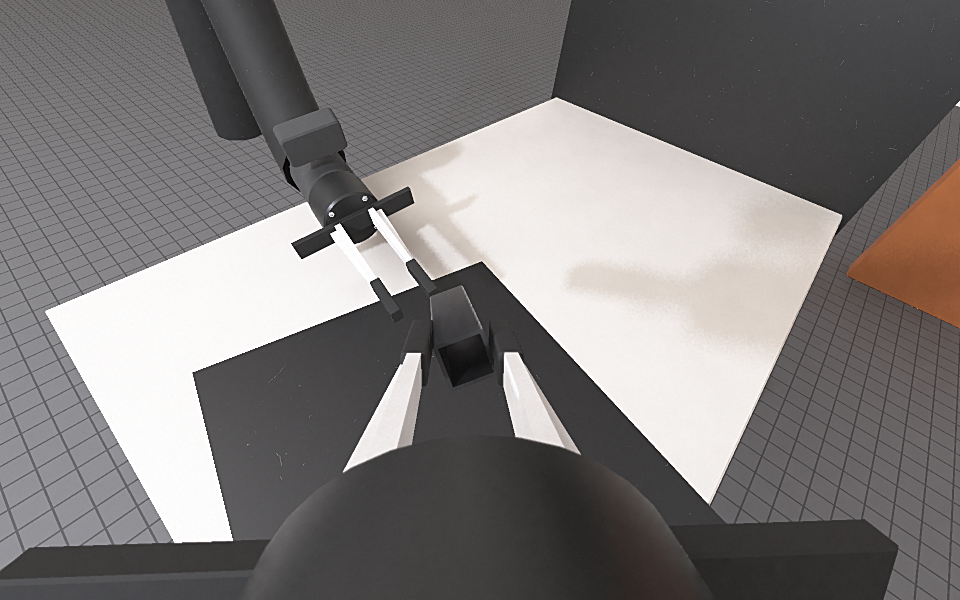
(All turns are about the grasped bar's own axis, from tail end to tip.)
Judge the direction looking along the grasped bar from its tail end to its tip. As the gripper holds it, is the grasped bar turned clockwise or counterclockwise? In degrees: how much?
20° counterclockwise

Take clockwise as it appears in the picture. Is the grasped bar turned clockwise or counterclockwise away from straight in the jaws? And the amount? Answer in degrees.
20° counterclockwise

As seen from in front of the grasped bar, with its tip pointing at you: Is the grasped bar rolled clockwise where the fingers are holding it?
Yes

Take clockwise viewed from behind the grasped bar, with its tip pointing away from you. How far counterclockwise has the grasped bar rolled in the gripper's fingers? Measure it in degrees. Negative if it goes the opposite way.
20
